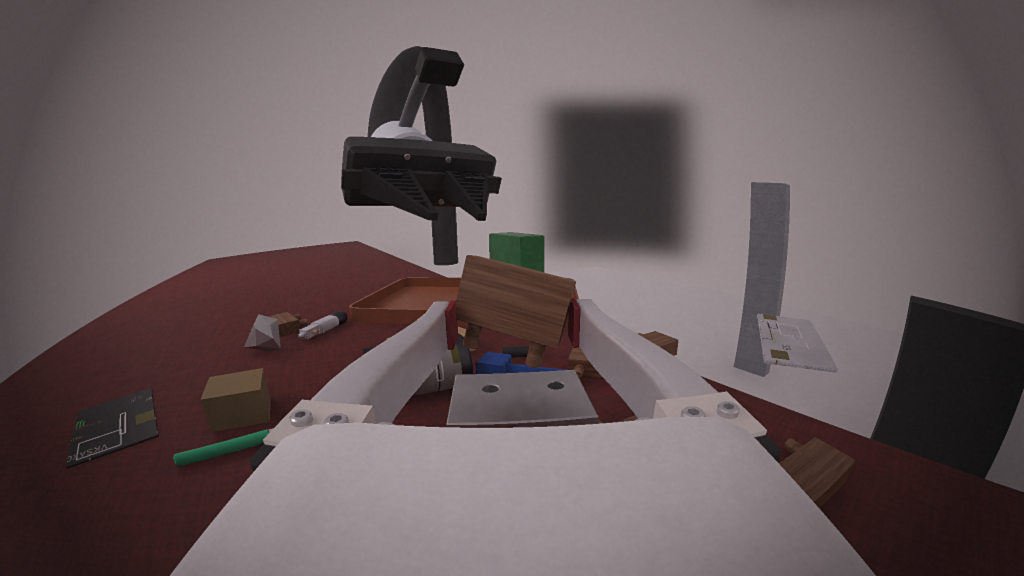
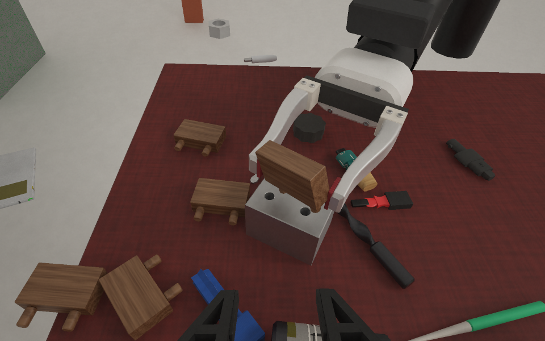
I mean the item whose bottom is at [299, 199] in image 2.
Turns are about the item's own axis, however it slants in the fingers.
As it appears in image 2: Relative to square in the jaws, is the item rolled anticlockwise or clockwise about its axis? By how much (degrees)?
Clockwise, 14°
